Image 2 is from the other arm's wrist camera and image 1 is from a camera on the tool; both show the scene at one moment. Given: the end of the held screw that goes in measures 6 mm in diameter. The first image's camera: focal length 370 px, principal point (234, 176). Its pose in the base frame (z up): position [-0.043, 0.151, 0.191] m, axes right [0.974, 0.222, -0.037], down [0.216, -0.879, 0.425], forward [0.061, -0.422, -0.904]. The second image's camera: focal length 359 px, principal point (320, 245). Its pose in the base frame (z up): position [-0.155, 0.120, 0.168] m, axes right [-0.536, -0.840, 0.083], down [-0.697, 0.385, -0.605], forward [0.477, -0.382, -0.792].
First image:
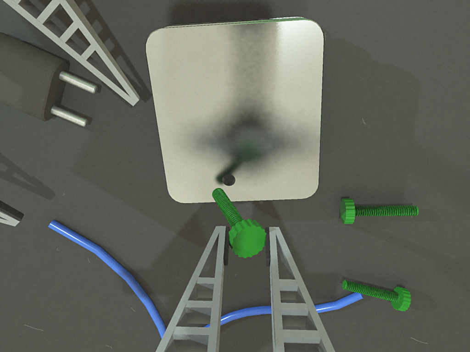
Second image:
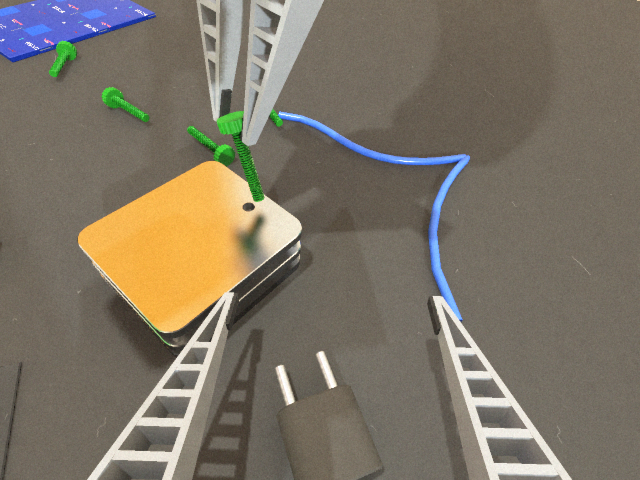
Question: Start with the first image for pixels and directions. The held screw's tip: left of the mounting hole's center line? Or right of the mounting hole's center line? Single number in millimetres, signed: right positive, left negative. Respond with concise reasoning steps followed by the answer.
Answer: Tip at (217, 193), mounting hole at (228, 180)
Gap along the axis ≈ 7.2 mm
Pushed straight in, it lands at (218, 186)
Its miss has a component of 8.9 px left
Scale that way ≈ 2.06 px/mm
Offset = 8.9 / 2.06 = 4.3 mm
So: -4.3

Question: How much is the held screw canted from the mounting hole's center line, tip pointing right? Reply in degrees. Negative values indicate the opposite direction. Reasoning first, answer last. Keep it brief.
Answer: Tip at (217, 193)
30 mm back along its center line: (239, 226)
If it were straight, that would be at (211, 228)
The difference has a component of 27.4 px right
At about 2.51 px/mm, that's 27.4 / 2.51 = 10.9 mm
Its rear end leans asin(10.9 / 30) = 21° that way, so its tip points left
So: -21

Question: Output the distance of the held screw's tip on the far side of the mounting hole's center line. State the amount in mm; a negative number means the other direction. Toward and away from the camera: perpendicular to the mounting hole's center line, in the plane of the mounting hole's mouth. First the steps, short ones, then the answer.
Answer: The first image: tip at (217, 193), mounting hole at (228, 180)
The second image: tip at (259, 199), mounting hole at (248, 206)
Let g be the gap along the axis, d the offset away from the first image's camera, and s the offset to the right in the first image
s ≈ -4.3 mm
In the first image it looks 6.7 mm out along the axis: 0.44 g + 0.9 d + 0.02 s = 6.7
In the second image it looks 3.4 mm out along the axis: 0.69 g + 0.32 d + 0.65 s = 3.4
Solving: g = 7.1 mm, d = 4.1 mm
So: 4.1
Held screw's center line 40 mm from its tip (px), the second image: (233, 119)
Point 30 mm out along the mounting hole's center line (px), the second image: (243, 160)
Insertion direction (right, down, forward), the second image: [-0.08, 0.61, 0.79]
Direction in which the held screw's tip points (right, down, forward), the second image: [0.18, 0.78, 0.59]
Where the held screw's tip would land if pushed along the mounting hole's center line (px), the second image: (259, 209)

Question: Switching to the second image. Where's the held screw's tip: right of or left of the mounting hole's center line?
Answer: Right

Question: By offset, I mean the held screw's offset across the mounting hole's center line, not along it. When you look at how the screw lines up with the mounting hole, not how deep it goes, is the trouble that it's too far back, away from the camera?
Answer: No

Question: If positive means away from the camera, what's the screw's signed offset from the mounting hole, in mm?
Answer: -2.0 mm

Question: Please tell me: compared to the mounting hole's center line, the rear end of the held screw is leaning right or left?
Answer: Left

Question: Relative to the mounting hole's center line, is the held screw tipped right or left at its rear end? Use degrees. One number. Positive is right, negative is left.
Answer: -12
